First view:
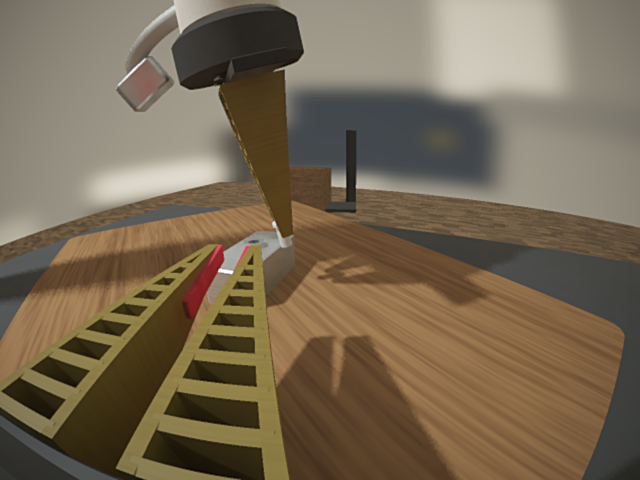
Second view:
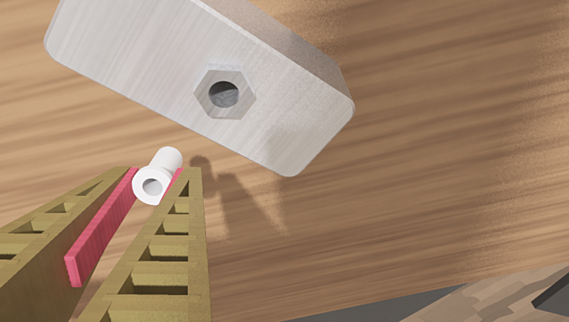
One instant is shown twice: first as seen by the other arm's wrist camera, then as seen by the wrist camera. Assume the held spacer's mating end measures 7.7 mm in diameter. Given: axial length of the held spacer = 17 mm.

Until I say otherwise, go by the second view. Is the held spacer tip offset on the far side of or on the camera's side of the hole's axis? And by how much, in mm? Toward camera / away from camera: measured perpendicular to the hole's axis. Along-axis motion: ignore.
Far side, 23.1 mm

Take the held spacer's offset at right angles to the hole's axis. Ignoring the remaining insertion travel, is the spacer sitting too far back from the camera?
Yes.

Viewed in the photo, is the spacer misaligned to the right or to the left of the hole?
Left

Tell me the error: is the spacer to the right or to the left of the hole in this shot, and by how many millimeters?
To the left, 12.7 millimeters
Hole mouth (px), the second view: [224, 94]
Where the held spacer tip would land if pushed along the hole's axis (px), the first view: [286, 246]
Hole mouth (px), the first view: [254, 241]

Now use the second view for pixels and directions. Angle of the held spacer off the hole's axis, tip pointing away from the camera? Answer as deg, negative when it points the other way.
12

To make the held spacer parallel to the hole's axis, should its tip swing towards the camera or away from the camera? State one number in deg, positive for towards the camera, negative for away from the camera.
12

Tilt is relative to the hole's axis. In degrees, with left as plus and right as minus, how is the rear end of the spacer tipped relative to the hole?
+9°

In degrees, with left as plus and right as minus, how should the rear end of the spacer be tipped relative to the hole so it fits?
-9°
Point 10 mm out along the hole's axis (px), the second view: [223, 114]
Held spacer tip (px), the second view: [169, 158]
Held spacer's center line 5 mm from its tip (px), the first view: [284, 238]
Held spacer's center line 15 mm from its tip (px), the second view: [154, 183]
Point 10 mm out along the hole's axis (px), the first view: [252, 228]
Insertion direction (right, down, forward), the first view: [0.01, 0.95, 0.32]
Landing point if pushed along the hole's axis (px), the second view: [169, 156]
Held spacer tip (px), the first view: [286, 244]

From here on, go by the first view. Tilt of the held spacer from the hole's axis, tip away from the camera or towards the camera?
Away

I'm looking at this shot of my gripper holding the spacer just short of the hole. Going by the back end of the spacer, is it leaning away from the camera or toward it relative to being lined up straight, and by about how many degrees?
Toward the camera, 8°
